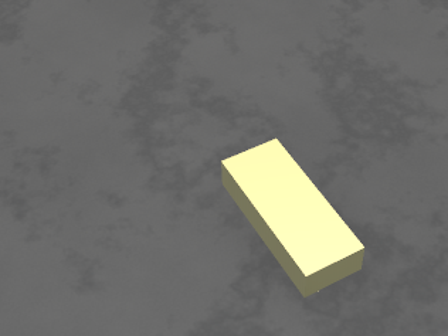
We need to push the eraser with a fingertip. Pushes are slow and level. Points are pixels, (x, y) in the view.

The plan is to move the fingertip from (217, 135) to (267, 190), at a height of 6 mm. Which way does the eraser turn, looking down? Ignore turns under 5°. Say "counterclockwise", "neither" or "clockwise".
neither
